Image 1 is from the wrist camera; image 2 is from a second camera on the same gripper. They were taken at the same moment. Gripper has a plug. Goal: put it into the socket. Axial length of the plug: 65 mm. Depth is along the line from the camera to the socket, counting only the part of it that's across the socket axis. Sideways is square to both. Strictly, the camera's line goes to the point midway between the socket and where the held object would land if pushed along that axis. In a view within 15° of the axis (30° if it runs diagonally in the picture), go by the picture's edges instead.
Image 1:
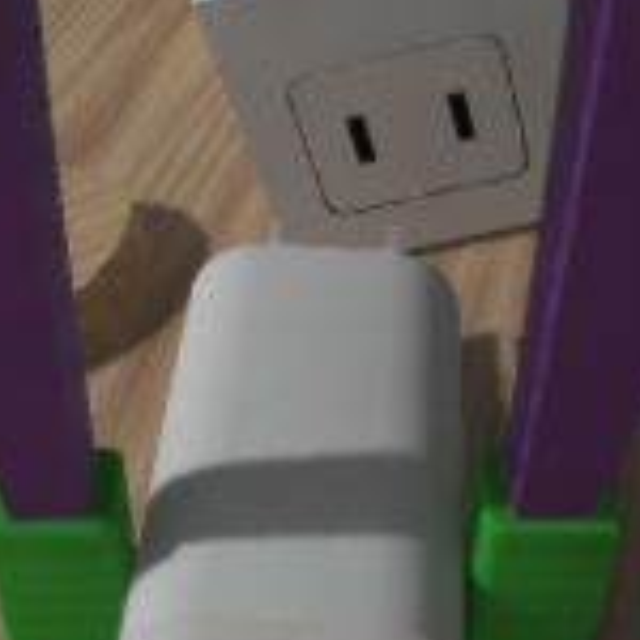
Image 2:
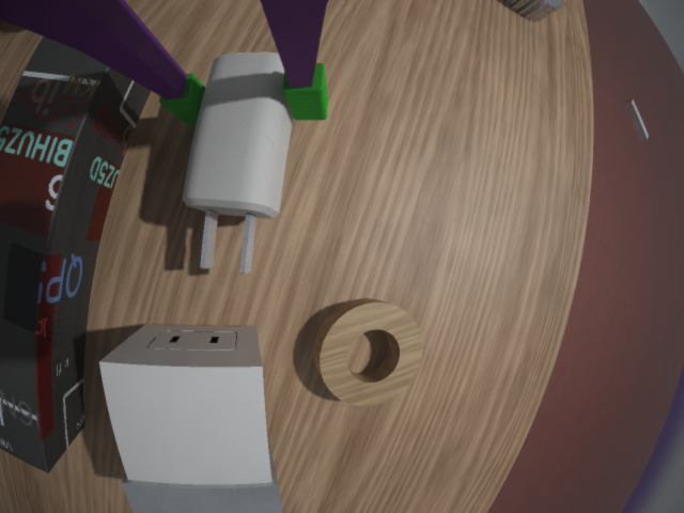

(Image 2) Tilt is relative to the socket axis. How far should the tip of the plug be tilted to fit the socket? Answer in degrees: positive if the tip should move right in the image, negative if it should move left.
+5°
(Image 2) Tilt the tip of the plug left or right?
Right
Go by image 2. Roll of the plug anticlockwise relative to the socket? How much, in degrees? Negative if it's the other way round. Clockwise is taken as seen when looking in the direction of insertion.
-17
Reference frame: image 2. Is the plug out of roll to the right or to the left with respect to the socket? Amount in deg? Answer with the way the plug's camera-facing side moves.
left, 17 degrees
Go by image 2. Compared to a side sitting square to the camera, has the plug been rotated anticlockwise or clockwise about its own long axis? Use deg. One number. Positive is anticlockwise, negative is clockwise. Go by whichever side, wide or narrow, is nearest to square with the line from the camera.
-20
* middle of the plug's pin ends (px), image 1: (334, 243)
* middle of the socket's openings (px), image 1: (411, 127)
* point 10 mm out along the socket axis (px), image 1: (418, 170)
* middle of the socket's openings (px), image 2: (194, 339)
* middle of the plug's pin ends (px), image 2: (225, 270)
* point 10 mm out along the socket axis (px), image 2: (192, 307)
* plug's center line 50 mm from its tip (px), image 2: (249, 111)
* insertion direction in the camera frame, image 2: [-0.02, 1.00, 0.01]
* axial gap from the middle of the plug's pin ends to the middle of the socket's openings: 21.2 mm
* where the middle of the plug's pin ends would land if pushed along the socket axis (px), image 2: (227, 340)
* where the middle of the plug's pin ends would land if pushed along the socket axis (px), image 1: (329, 145)
